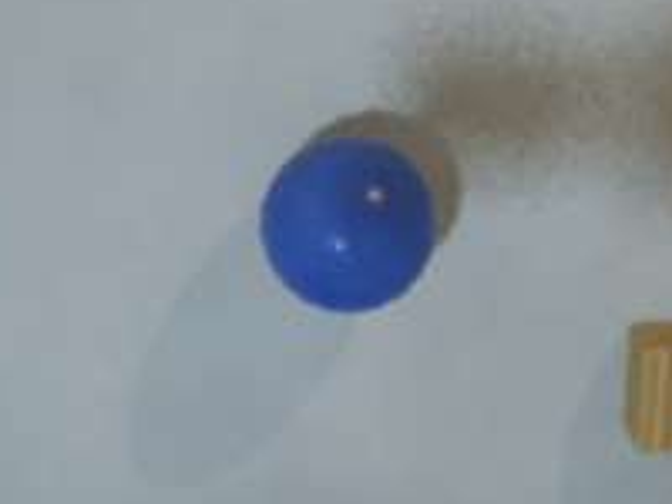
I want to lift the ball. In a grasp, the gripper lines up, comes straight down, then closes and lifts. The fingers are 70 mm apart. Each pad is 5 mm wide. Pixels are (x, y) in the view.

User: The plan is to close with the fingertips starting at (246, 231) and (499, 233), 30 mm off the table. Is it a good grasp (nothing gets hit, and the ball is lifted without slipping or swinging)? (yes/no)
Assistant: yes
